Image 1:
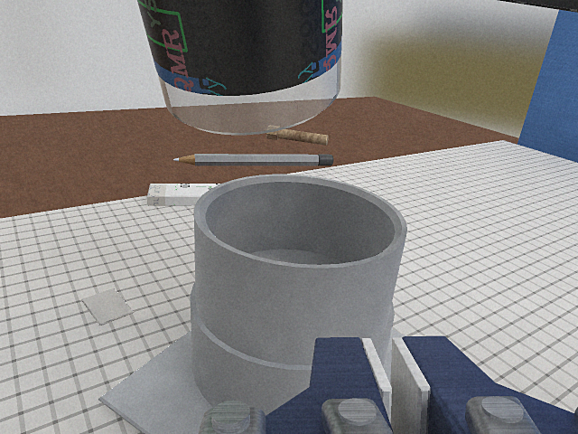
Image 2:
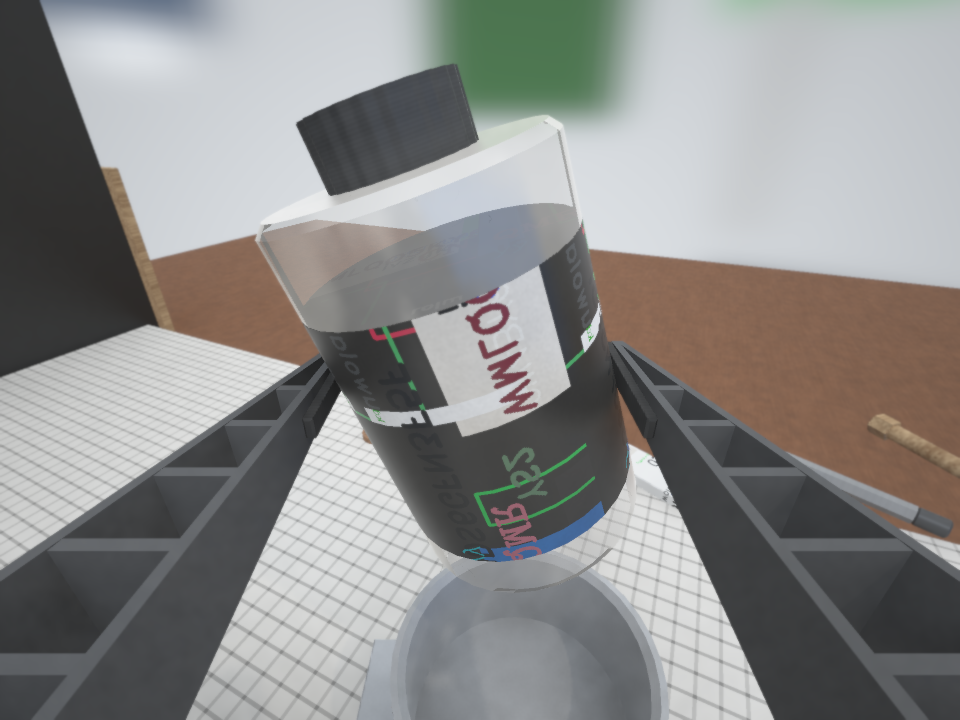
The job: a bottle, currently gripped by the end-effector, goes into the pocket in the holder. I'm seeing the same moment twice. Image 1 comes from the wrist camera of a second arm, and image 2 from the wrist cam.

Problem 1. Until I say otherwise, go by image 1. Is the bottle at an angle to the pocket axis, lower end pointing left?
No

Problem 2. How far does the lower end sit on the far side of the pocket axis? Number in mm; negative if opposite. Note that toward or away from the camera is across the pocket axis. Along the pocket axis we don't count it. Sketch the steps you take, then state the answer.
Image 1: lower end at (253,92), pocket at (300,211)
Image 2: lower end at (527,495), pocket at (526,657)
Let g be the gap along the axis, d the offset away from image 1's camera, and s the offset to the right in image 1
s ≈ -19.0 mm
In image 1 it looks 38.7 mm out along the axis: 0.91 g + 0.42 d + 0.03 s = 38.7
In image 2 it looks -3.3 mm across the axis (right is positive): 0.74 d + 0.67 s = -3.3
Solving: g = 37.3 mm, d = 12.7 mm
Answer: 12.7

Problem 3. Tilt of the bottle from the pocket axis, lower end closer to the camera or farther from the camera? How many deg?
Farther, 16°

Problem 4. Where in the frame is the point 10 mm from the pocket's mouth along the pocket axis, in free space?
(303,184)

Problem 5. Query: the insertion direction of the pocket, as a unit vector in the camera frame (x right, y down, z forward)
[-0.08, 0.90, 0.43]

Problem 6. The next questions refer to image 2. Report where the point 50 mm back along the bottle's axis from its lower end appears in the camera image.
(471,346)

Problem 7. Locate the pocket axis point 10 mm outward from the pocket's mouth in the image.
(527,635)

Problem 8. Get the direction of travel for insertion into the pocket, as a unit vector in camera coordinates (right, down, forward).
[0.00, 0.88, 0.47]

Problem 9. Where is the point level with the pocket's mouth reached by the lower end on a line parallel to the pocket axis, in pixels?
(522,582)

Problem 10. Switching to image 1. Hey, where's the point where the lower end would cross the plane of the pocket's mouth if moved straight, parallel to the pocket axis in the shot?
(249,193)
